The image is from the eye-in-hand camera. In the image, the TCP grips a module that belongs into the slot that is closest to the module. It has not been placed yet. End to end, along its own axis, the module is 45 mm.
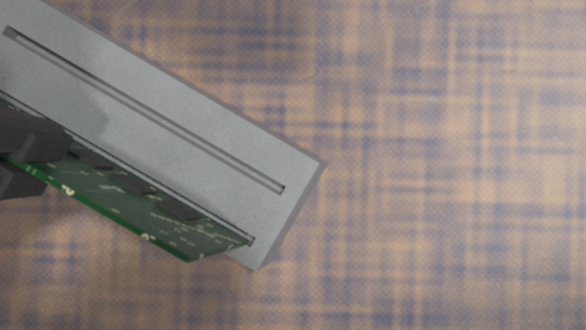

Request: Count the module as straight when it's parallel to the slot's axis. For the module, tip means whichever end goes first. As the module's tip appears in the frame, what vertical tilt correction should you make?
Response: Tip tilted up

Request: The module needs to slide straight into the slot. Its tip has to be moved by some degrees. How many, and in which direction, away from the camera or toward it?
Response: 1.7 degrees, toward the camera.
